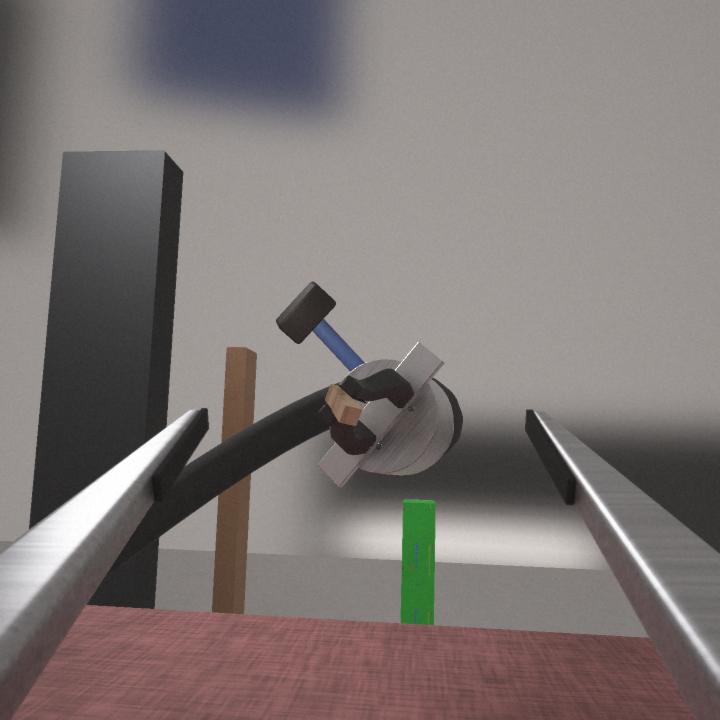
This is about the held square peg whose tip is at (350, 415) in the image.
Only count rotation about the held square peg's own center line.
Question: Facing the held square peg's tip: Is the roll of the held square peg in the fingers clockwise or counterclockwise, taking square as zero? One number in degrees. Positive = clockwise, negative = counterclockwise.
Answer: -20.0

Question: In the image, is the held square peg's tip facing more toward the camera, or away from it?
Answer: Toward

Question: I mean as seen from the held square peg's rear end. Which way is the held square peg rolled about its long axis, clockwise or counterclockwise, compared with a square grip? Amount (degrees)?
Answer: 20.0° clockwise
